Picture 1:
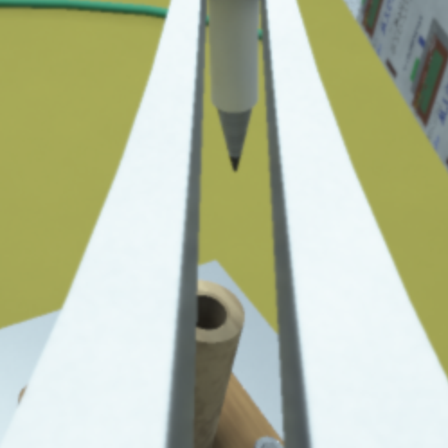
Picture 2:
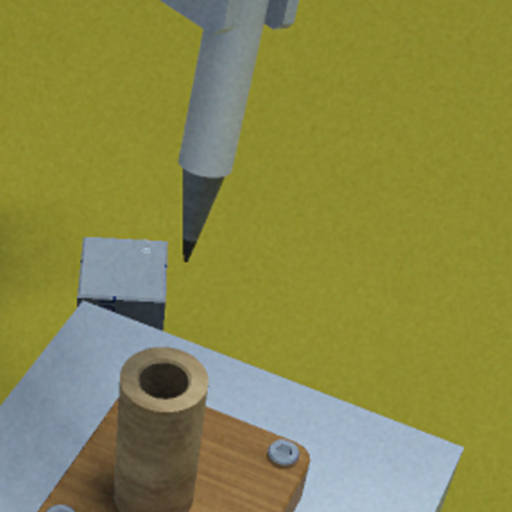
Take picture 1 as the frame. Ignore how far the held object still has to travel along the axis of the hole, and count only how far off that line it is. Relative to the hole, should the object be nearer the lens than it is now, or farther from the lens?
Nearer

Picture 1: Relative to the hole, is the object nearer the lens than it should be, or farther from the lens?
Farther

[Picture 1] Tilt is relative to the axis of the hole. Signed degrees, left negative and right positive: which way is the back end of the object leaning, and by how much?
-10°

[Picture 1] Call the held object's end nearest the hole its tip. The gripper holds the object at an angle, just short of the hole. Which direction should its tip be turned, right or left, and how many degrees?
Left, 10 degrees

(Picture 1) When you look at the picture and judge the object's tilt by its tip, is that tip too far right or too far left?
The tip is too far right.

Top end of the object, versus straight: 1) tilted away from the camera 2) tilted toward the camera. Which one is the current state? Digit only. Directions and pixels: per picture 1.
2
